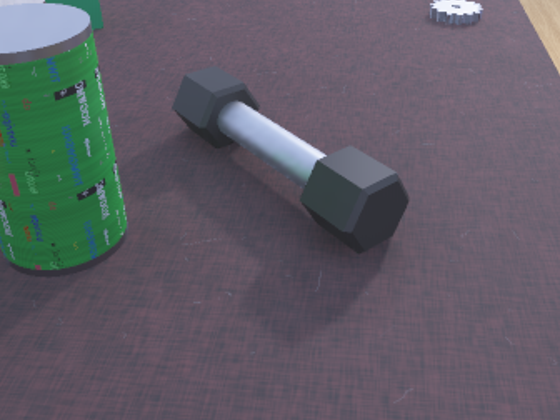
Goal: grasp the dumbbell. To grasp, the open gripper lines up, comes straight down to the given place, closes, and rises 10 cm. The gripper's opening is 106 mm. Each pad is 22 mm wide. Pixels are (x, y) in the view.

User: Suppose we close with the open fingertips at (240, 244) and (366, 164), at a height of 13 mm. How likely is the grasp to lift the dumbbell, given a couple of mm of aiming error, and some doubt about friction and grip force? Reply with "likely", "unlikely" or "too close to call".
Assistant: too close to call
